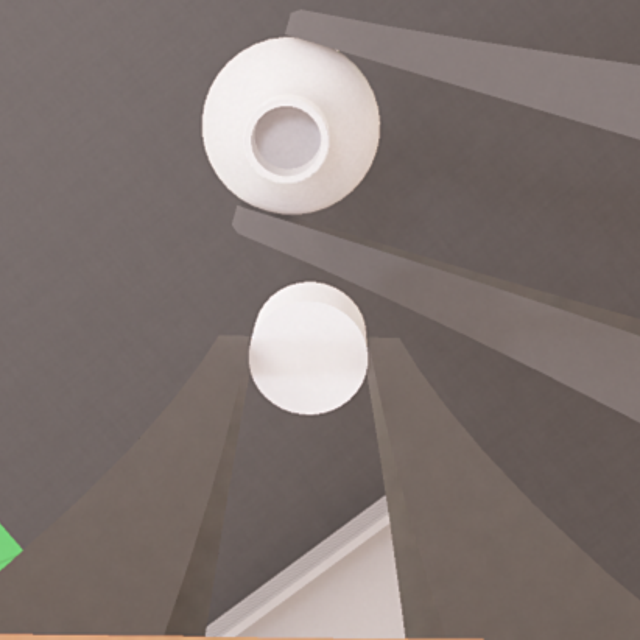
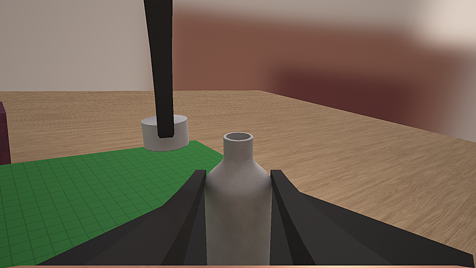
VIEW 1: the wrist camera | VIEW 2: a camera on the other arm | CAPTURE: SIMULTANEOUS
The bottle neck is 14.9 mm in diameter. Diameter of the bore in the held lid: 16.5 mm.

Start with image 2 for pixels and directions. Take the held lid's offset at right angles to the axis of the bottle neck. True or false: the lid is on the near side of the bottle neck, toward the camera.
True

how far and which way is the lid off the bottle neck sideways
33.5 mm left

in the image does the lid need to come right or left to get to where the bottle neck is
right

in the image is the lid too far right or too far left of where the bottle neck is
too far left
